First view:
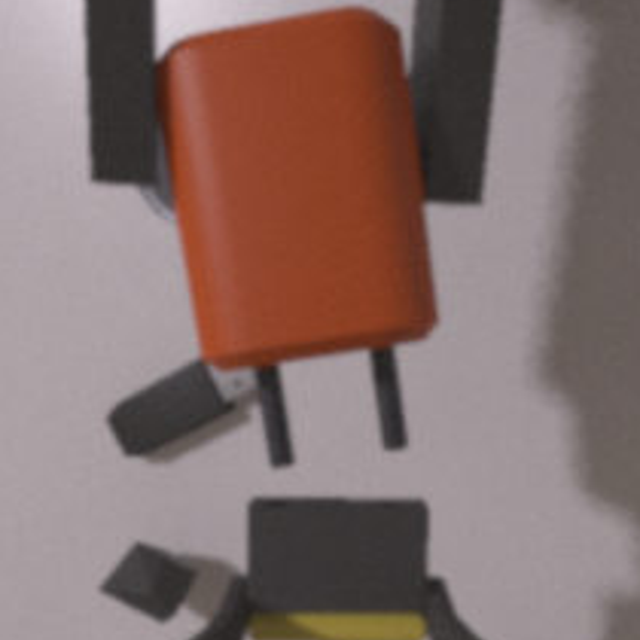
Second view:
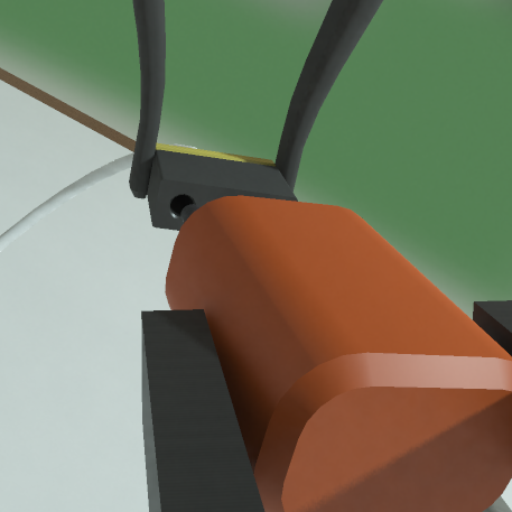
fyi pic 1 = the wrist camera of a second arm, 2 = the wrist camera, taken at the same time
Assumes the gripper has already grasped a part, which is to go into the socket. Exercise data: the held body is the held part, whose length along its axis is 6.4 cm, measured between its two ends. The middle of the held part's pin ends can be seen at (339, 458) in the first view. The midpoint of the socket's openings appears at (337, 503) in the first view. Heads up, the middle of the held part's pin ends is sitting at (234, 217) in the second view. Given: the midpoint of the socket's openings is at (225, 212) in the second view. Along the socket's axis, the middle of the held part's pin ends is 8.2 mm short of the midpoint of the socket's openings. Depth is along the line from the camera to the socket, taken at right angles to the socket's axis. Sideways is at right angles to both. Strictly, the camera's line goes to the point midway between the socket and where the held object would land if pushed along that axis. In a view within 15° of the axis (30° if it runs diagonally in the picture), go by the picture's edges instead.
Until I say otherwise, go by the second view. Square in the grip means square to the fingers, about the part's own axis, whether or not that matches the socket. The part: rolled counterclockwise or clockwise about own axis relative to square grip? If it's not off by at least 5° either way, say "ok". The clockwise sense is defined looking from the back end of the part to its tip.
clockwise
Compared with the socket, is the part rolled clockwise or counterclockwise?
clockwise
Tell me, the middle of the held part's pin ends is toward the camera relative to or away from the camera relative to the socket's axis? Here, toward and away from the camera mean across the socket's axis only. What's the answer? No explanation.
toward
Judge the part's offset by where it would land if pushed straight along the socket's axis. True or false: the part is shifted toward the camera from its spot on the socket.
True
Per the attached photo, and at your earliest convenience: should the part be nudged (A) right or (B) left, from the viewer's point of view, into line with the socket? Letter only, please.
B
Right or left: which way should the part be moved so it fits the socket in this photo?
left
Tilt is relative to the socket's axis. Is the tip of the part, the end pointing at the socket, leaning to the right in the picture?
No
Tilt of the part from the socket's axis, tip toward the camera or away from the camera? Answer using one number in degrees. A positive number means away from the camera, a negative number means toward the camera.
-5
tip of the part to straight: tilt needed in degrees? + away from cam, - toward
+5°
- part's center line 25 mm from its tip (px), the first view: (315, 306)
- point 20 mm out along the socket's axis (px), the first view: (338, 385)
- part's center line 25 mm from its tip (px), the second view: (283, 284)
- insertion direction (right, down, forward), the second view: [-0.08, -0.30, 0.95]
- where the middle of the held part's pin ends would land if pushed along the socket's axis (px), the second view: (227, 200)
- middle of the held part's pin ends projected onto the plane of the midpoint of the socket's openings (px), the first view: (339, 506)
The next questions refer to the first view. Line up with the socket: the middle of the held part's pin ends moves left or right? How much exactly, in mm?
0.2 mm left
